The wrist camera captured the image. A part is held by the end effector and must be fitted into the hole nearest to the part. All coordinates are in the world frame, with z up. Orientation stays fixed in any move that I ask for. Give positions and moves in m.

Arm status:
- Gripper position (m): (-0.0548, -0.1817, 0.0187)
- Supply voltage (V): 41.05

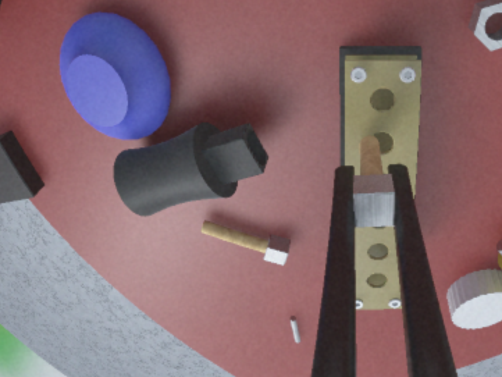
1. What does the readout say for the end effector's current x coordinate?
-0.0548 m
